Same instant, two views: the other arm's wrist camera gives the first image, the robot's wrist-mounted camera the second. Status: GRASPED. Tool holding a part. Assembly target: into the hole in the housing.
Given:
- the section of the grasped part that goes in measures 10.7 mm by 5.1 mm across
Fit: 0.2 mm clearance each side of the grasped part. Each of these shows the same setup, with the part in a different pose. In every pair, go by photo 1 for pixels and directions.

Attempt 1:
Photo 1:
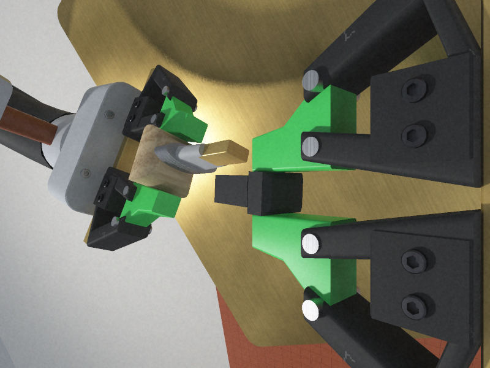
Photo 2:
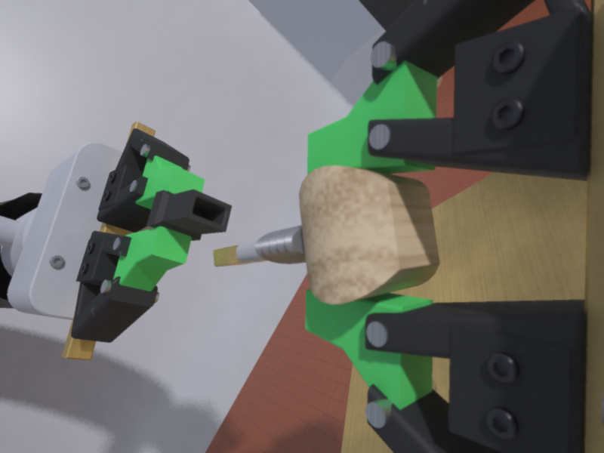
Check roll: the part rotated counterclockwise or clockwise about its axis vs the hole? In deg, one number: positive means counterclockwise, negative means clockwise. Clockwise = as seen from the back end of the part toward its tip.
19
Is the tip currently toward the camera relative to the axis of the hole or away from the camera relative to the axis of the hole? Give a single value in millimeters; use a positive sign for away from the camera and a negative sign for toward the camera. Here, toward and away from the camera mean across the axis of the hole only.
6.8
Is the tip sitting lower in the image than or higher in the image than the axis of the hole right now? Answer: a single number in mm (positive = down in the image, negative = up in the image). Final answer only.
-12.9
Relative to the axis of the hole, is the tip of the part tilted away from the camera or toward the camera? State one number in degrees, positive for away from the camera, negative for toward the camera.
0
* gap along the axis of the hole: 4.8 mm

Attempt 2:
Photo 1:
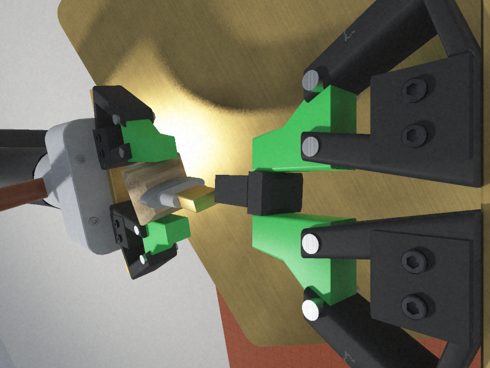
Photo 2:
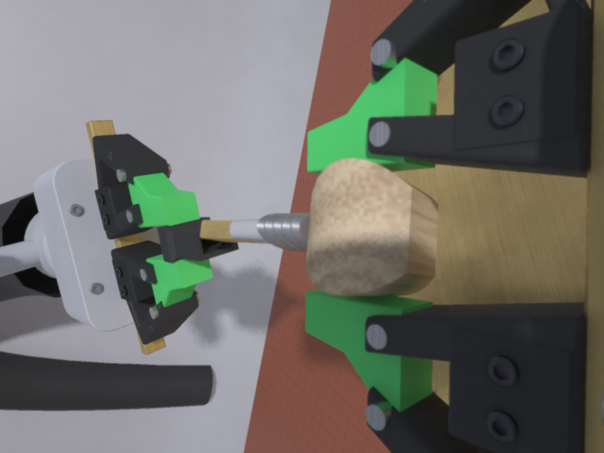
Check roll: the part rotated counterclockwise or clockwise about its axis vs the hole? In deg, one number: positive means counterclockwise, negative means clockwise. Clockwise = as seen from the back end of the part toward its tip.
-21
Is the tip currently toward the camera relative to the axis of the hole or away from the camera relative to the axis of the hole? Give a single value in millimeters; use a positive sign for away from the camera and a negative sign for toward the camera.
-4.1
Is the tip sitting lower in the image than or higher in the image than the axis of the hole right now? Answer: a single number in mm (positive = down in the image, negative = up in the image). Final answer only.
5.2
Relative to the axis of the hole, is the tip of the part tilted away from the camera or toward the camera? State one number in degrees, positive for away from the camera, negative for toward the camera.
-10
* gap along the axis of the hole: 6.7 mm

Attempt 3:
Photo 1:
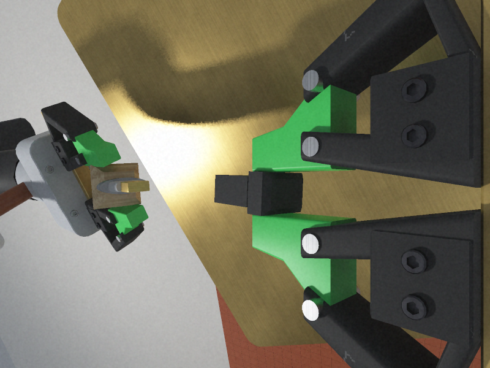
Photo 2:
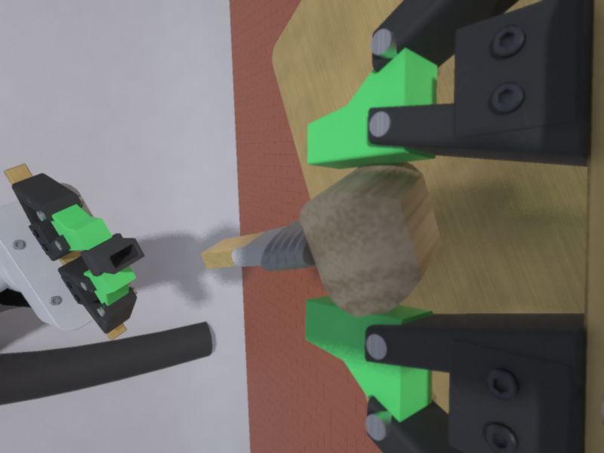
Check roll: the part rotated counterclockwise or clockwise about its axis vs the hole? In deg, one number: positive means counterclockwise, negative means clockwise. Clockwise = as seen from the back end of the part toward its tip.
-5
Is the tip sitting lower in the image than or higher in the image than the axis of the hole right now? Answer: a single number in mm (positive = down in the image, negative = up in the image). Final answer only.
3.6
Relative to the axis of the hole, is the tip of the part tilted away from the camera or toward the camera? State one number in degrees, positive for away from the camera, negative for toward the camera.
-10
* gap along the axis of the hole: 68.2 mm

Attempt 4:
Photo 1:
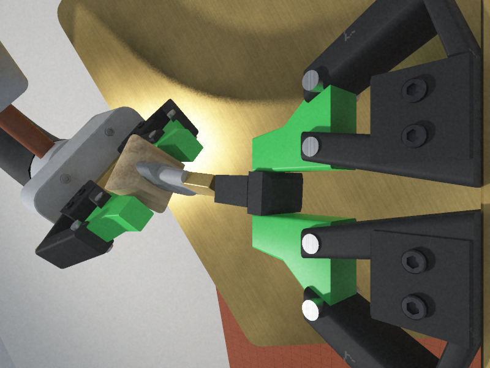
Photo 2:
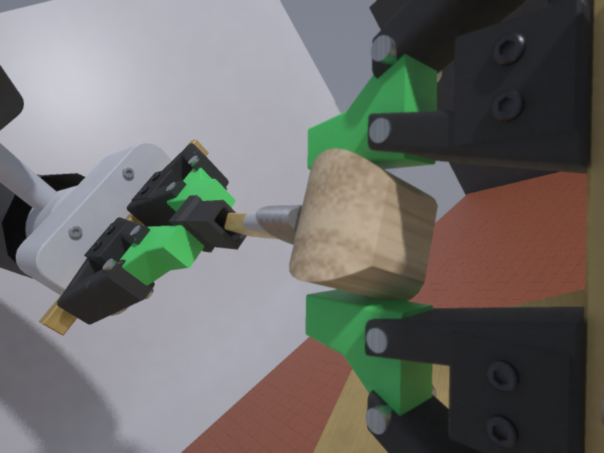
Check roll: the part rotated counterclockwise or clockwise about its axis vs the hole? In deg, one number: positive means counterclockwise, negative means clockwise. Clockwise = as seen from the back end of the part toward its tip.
25
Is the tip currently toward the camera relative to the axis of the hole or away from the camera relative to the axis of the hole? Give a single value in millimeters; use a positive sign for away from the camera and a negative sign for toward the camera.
-0.1
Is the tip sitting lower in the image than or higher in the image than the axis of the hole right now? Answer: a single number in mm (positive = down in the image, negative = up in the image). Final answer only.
0.0
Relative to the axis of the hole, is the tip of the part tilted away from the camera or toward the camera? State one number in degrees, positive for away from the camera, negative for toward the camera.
3
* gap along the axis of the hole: 5.4 mm

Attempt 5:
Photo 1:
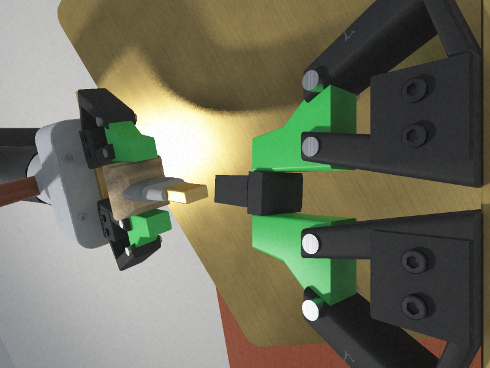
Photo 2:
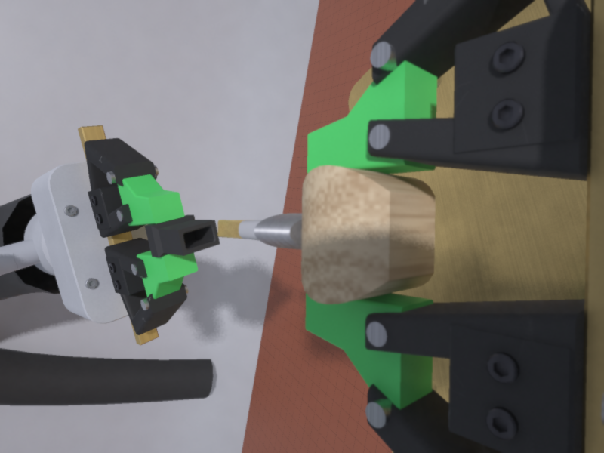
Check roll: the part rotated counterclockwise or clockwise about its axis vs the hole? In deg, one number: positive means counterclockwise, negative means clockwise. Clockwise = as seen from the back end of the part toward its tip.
-14
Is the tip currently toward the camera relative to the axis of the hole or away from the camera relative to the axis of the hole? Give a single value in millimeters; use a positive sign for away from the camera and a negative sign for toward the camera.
0.7
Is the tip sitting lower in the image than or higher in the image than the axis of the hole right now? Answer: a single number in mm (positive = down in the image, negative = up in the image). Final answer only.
3.6
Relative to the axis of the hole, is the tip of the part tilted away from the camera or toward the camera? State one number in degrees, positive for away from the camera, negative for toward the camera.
0
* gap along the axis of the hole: 20.2 mm

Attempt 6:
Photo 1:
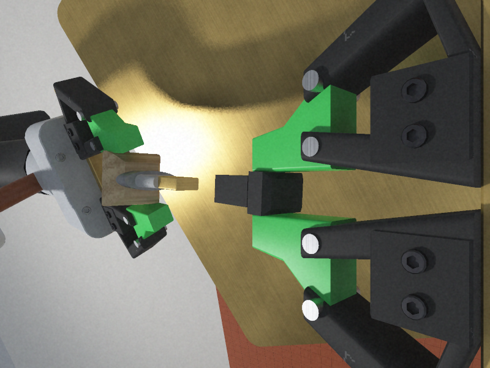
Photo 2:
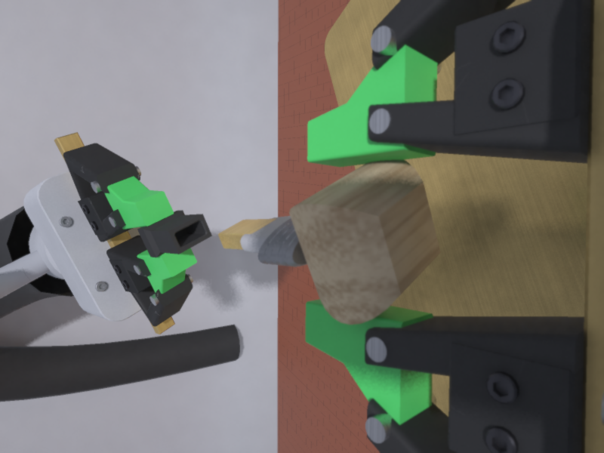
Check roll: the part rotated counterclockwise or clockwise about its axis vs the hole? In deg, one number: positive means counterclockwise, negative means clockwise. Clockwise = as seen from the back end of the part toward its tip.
0
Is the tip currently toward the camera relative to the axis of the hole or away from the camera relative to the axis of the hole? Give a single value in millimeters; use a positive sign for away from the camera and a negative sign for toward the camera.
0.2
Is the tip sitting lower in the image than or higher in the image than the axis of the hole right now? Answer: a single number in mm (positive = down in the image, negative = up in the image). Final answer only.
0.1
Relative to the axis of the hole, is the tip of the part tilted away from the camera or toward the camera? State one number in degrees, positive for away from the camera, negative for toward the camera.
0
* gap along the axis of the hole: 26.4 mm
